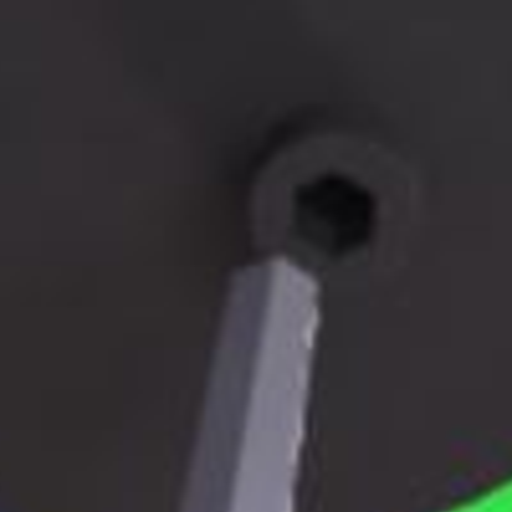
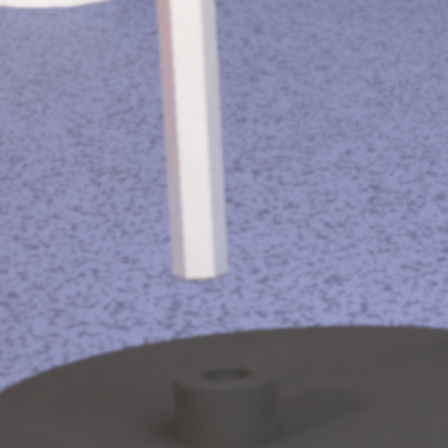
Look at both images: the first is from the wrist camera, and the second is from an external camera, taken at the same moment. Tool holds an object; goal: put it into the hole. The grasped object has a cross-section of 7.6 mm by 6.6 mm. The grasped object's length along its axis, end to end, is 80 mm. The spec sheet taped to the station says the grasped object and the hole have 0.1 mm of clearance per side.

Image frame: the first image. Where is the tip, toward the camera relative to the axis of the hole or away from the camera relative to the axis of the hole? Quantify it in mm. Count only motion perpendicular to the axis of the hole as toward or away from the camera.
Away, 3.1 mm
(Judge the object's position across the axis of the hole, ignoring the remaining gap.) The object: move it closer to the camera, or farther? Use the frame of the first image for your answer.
Closer
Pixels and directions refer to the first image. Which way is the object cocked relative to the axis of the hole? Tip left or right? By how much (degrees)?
0°
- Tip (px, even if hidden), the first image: (274, 298)
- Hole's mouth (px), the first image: (331, 216)
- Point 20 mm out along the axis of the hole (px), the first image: (320, 302)
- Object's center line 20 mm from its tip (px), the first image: (256, 397)
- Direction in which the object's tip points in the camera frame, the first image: [0.09, -0.36, 0.93]
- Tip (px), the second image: (200, 276)
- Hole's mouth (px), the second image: (225, 372)
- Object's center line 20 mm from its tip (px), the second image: (192, 130)
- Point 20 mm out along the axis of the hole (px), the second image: (218, 229)
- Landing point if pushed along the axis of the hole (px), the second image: (205, 366)
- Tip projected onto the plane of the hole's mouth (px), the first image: (284, 243)
